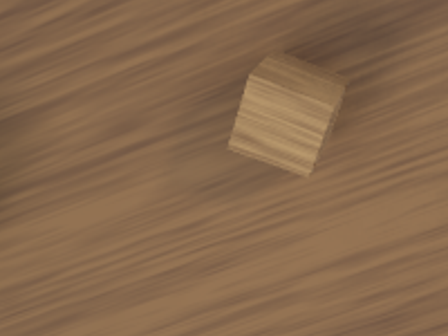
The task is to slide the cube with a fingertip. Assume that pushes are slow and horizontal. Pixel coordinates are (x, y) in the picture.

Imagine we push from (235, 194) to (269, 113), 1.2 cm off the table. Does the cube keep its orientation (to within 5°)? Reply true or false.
false
